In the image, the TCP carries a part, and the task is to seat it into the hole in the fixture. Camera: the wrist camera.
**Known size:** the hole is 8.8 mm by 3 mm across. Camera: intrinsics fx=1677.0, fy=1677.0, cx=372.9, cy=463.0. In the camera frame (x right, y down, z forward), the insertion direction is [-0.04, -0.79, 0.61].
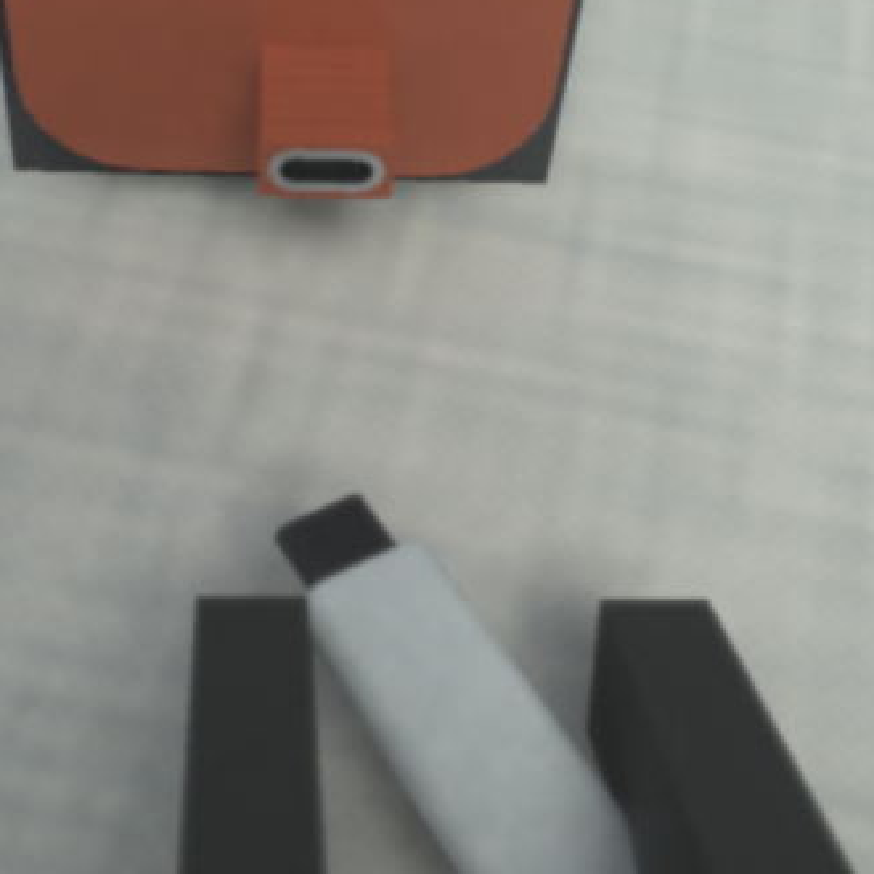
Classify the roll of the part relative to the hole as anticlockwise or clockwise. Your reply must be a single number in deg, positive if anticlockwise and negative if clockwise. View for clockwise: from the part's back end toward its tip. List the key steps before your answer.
Across its tip, its midline runs from (273, 535) to (360, 496)
Matched to the hole, that would run from (273, 535) to (360, 496)
So it's rolled about 0°
So: 0
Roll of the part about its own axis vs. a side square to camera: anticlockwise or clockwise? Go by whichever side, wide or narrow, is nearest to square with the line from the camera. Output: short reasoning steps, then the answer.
Across its tip, its midline runs from (273, 535) to (360, 496)
Square to the camera, that would run from (276, 544) to (358, 487)
So it's rolled about 21° clockwise
So: Clockwise
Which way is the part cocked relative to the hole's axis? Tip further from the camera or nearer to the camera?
Nearer
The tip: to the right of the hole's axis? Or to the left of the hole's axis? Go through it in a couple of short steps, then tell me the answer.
Tip at (317, 515), hole at (326, 170)
Gap along the axis ≈ 36.3 mm
Pushed straight in, it lands at (310, 206)
Its miss has a component of 16.6 px to the left
Scale that way ≈ 10.67 px/mm
Offset = 16.6 / 10.67 = 1.6 mm
So: Left
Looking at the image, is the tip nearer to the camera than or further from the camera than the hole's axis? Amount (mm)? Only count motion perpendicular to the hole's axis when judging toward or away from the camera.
Further, 4.4 mm
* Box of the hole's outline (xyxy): [279, 157, 373, 183]
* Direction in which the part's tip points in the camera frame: [-0.52, -0.71, 0.47]
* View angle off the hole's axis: 42°
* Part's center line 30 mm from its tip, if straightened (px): (325, 859)
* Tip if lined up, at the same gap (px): (335, 482)
